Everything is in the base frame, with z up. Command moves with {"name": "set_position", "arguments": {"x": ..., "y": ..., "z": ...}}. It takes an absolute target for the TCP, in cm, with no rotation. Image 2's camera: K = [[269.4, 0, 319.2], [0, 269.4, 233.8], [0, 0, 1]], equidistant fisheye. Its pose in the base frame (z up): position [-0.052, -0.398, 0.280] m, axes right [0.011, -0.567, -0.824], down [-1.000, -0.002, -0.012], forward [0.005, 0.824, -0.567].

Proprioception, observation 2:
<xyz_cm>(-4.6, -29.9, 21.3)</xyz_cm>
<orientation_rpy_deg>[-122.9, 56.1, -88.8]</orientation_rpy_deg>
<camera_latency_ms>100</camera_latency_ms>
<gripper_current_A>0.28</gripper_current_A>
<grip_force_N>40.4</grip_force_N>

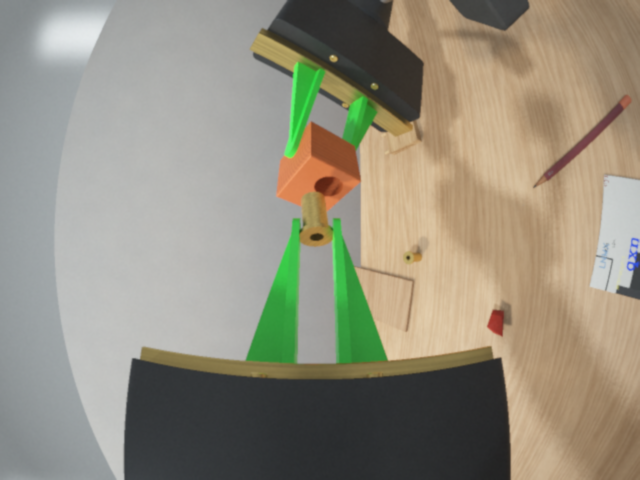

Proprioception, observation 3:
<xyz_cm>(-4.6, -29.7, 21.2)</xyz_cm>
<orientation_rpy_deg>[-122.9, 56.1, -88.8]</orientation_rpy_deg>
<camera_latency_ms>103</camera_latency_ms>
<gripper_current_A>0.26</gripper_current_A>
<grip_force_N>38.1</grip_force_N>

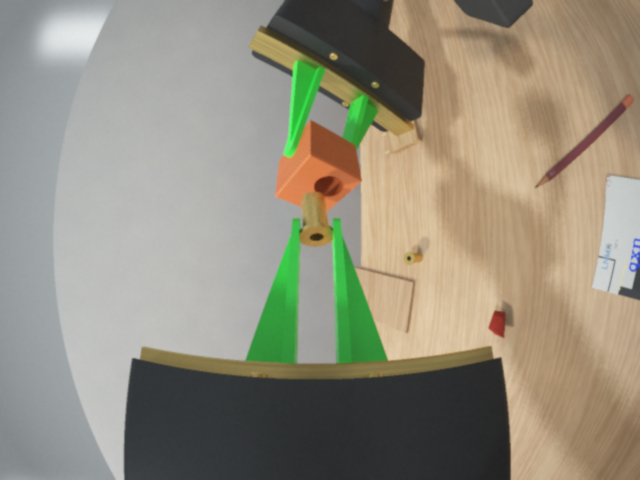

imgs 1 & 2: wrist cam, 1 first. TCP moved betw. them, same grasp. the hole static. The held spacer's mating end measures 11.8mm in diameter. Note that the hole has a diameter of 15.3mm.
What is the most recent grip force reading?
38.1 N

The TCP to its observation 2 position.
{"name": "set_position", "arguments": {"x": -4.6, "y": -29.9, "z": 21.3}}
